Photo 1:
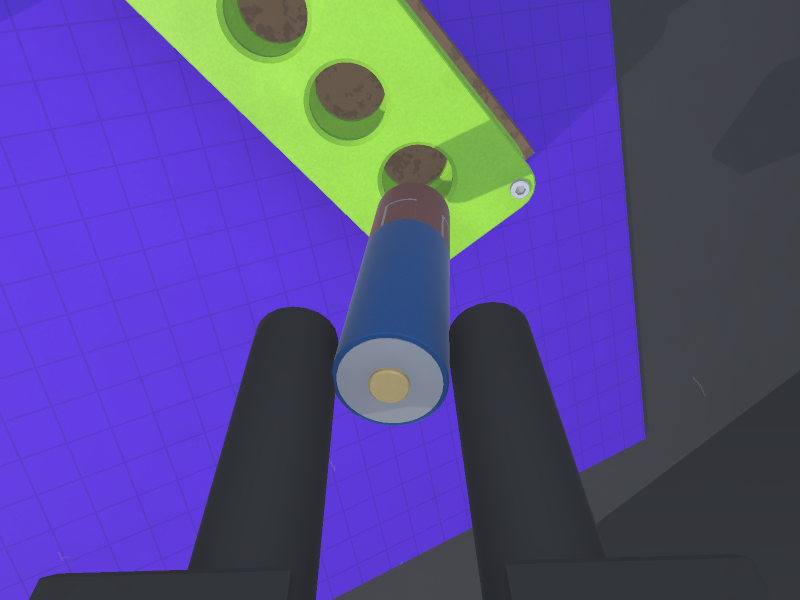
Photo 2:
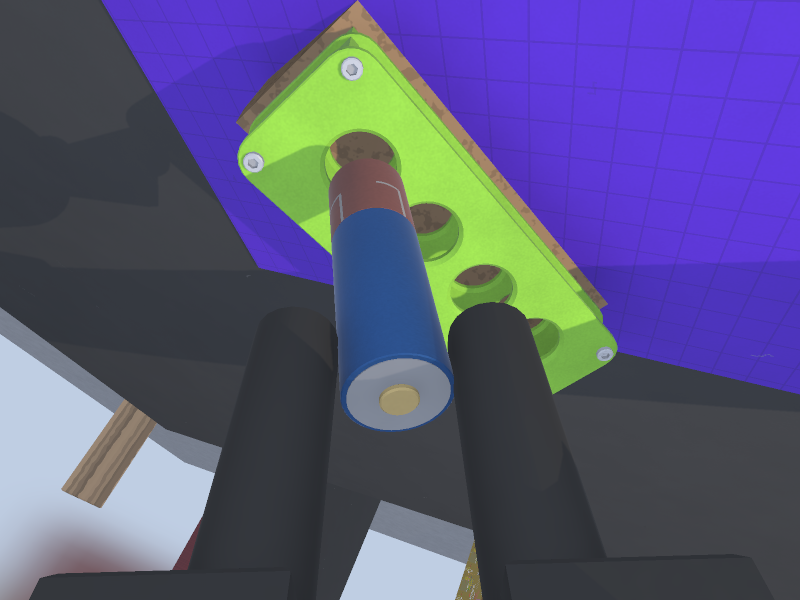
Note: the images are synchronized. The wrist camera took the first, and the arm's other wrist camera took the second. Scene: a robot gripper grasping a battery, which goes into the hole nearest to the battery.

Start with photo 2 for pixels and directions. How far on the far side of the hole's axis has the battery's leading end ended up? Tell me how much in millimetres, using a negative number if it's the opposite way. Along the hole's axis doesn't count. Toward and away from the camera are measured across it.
-1.9

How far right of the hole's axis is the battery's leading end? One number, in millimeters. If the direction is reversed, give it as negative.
+1.9

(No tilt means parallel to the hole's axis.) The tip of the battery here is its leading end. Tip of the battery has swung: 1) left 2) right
1

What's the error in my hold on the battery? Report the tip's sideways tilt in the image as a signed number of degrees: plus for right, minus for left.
-6°

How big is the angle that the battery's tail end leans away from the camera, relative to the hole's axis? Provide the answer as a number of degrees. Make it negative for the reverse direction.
+3

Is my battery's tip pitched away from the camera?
No.

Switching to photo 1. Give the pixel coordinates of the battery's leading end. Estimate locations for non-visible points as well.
(413, 217)

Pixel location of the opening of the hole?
(417, 180)

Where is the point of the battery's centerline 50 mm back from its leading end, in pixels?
(397, 328)

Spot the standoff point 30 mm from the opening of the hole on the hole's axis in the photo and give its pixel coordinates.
(423, 233)

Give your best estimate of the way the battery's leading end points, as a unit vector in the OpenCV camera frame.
[0.07, -0.51, 0.86]

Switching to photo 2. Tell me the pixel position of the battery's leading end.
(366, 192)

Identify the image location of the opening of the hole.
(360, 168)

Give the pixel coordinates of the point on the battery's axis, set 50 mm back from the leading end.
(388, 332)

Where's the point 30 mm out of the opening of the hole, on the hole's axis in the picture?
(356, 221)

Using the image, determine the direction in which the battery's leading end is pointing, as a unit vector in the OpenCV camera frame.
[-0.12, -0.63, 0.77]

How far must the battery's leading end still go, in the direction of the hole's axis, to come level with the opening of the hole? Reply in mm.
18.4 mm

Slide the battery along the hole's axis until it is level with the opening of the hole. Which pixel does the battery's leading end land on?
(368, 162)

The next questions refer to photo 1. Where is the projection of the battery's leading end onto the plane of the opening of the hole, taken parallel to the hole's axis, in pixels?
(410, 186)

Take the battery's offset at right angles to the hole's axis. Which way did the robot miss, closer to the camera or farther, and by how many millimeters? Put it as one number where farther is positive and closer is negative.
+1.4 mm
